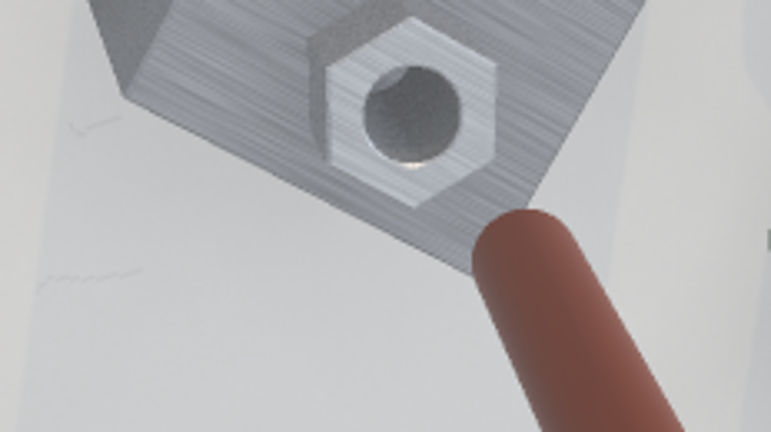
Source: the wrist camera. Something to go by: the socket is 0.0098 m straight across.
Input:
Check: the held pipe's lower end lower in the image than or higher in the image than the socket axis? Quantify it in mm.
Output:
Higher, 1 mm

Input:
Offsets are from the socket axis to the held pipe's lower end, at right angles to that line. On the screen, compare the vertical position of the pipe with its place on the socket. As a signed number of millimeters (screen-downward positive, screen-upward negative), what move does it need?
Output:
+1 mm

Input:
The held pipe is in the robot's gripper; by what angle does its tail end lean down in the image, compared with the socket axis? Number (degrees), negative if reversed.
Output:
-3

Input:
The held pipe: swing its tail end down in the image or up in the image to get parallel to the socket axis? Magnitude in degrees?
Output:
Down, 3 degrees
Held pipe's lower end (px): (525, 262)
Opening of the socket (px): (412, 116)
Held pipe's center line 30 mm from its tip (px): (583, 375)
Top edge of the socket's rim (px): (409, 67)
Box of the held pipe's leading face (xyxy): [471, 209, 579, 314]
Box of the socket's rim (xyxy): [364, 67, 460, 164]
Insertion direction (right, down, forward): [-0.30, -0.50, 0.81]
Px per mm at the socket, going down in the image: 9.9
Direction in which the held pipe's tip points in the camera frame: [-0.22, -0.47, 0.86]
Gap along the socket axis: 45 mm
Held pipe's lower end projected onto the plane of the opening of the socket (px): (424, 108)
